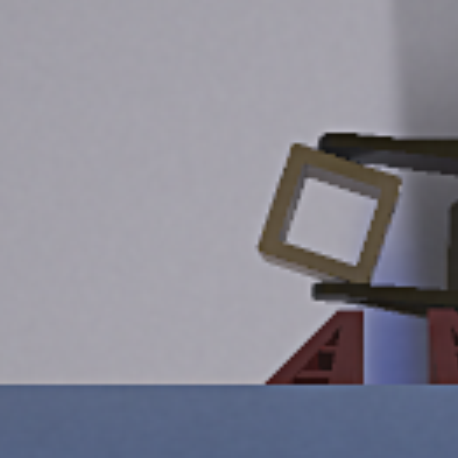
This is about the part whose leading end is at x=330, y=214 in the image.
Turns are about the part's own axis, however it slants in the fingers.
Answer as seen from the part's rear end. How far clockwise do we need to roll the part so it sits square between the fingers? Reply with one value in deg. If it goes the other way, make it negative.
16
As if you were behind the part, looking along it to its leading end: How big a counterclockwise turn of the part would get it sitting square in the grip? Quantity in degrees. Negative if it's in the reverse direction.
-16
